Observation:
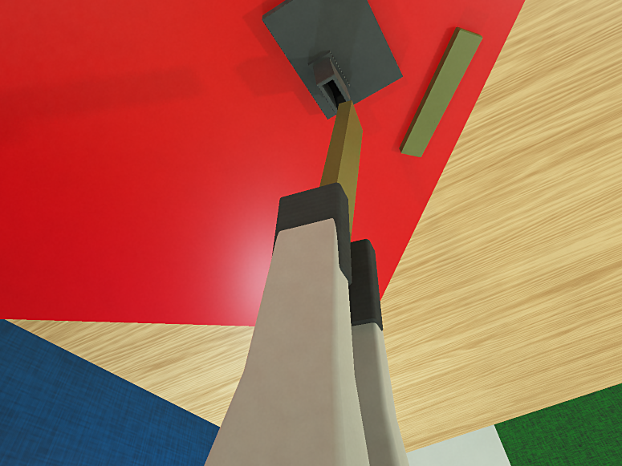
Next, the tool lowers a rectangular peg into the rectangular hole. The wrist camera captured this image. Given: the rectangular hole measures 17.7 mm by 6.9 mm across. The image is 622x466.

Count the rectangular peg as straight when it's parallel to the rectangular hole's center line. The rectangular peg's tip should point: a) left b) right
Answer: a
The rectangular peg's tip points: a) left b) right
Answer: b
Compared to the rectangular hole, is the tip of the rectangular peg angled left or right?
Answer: Right.
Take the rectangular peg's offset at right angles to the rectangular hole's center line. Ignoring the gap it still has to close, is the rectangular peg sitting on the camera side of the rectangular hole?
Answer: Yes
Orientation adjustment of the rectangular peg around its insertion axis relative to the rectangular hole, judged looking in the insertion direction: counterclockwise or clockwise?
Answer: counterclockwise
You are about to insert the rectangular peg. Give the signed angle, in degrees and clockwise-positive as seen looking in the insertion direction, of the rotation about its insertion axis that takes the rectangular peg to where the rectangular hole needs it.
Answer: -9°
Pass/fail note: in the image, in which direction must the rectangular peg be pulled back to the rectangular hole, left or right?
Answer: Left
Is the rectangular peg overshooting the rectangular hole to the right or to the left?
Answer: right
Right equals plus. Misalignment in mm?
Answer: 4.6 mm
